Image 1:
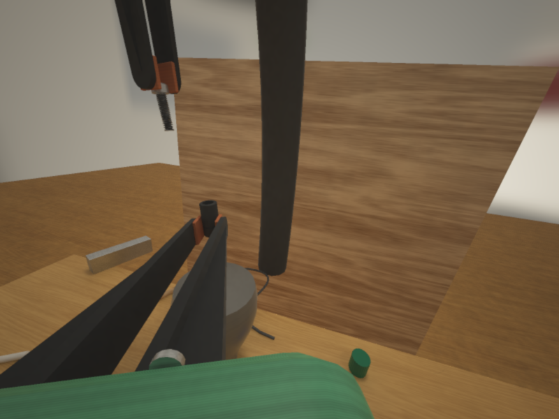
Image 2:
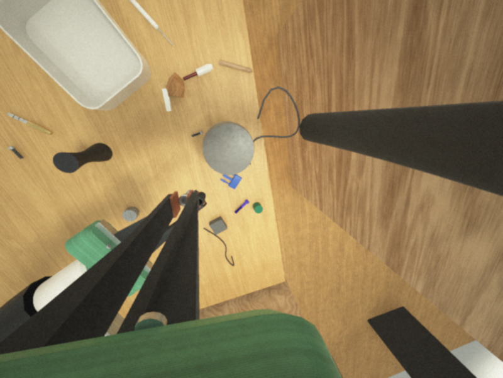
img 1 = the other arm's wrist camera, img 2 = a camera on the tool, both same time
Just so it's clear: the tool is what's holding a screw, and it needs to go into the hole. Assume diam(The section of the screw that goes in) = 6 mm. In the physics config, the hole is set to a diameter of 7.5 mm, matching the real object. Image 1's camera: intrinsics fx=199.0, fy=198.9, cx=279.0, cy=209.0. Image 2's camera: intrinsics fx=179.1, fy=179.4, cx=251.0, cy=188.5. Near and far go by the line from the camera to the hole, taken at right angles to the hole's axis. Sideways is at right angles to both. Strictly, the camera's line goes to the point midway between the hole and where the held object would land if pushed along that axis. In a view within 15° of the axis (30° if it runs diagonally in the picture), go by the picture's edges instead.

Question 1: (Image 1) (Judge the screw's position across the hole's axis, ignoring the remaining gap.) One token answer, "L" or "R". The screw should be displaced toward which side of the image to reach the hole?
R

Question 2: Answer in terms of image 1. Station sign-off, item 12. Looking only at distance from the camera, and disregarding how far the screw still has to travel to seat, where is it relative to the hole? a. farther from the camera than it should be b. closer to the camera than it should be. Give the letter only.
a
